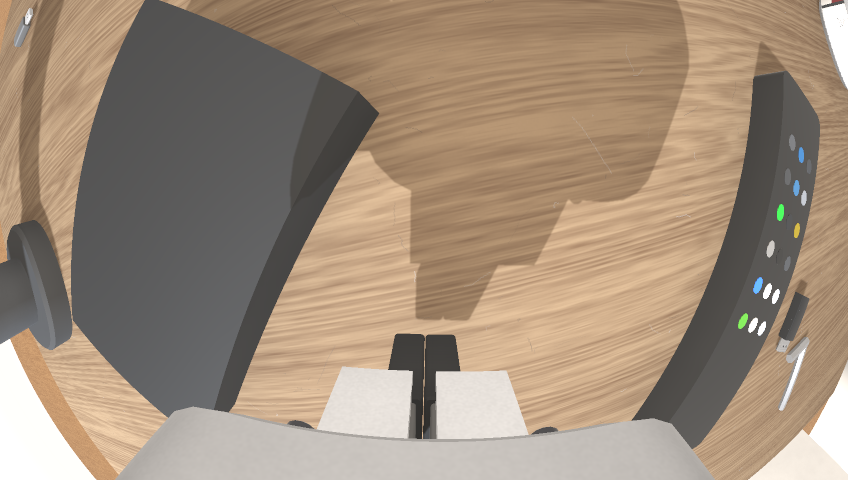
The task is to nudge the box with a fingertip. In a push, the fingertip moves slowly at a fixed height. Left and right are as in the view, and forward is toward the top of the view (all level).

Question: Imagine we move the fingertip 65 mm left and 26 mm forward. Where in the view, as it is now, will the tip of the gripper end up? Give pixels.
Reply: (215, 269)

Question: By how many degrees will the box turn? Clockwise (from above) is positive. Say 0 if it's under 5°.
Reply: 0
